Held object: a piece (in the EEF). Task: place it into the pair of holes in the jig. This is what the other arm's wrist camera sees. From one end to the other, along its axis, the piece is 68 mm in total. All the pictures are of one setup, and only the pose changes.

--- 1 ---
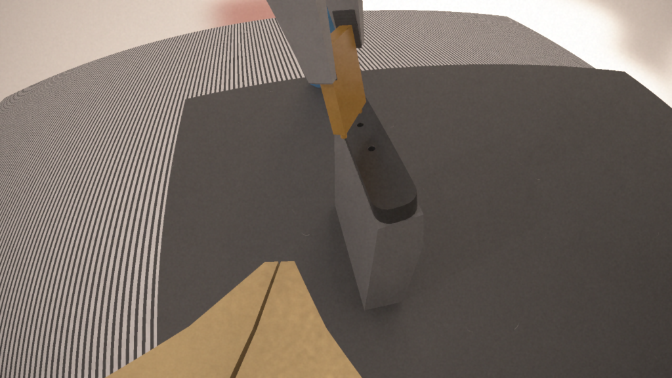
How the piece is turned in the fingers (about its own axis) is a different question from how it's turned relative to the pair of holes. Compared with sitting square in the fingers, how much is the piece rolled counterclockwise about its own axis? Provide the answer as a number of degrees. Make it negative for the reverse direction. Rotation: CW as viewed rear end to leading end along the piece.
0

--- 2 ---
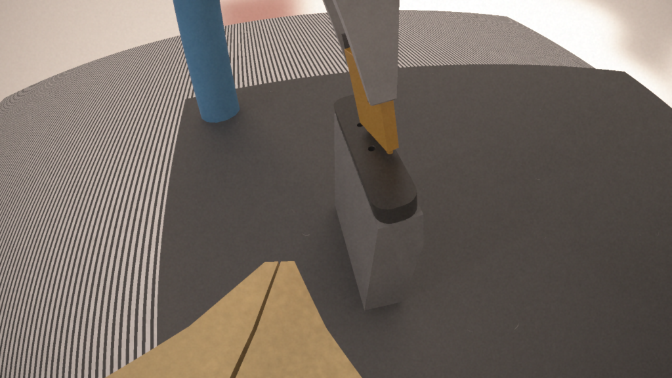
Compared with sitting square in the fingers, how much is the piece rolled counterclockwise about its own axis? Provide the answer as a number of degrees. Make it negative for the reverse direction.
11

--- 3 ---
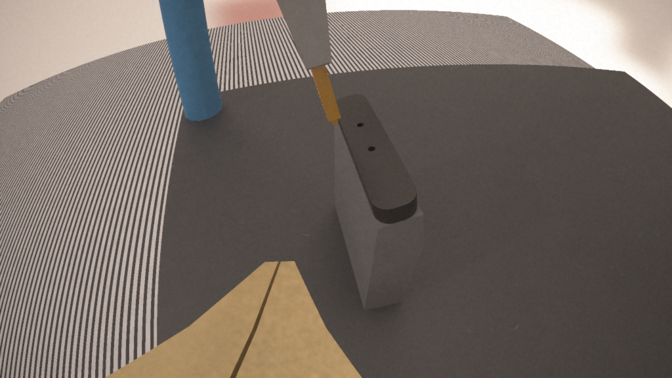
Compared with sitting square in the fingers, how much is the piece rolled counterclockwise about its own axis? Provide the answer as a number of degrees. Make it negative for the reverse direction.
0

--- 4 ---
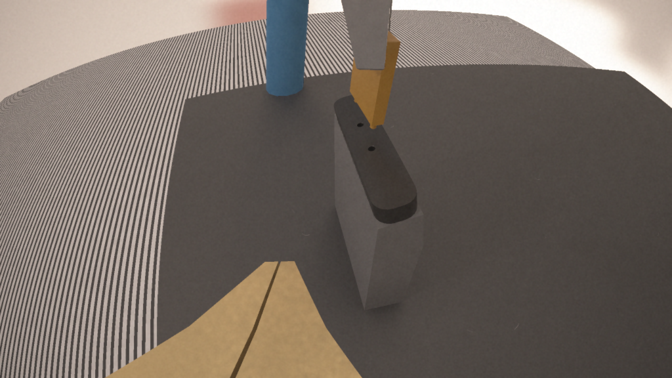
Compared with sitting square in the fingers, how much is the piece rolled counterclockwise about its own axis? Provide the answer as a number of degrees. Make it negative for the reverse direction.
29

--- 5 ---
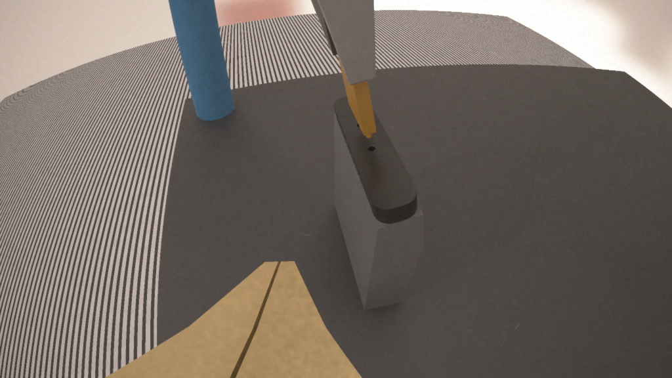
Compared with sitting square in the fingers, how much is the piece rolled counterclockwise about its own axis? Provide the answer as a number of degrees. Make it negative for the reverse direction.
0

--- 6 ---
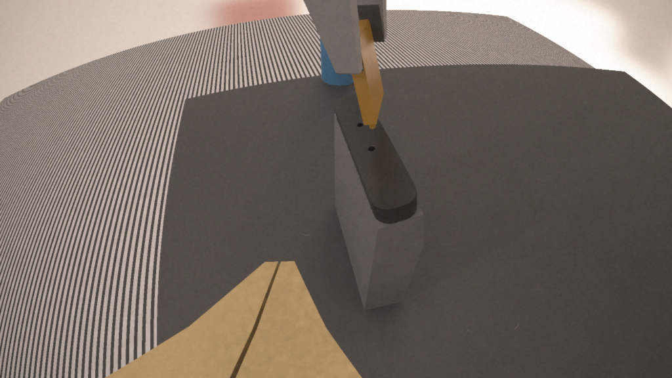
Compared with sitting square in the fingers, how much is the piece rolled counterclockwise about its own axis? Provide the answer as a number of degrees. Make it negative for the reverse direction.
11

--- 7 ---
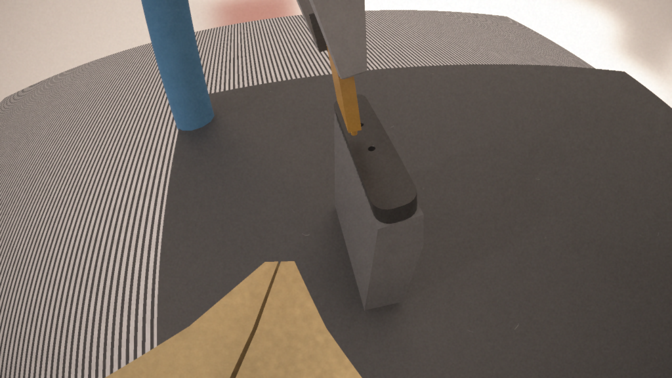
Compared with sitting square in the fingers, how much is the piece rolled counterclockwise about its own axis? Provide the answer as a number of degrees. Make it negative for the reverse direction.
-7

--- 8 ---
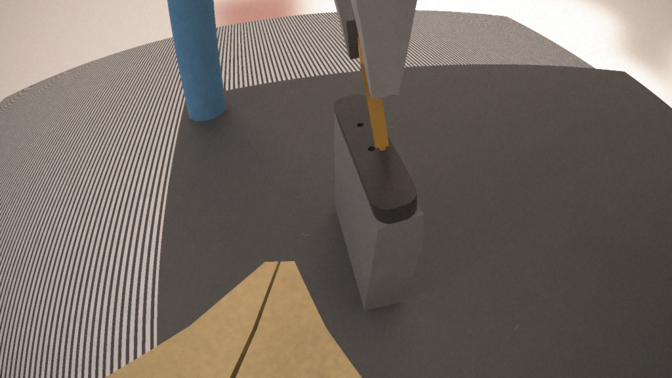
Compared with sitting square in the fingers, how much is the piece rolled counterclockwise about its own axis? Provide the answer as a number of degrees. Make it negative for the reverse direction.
-13
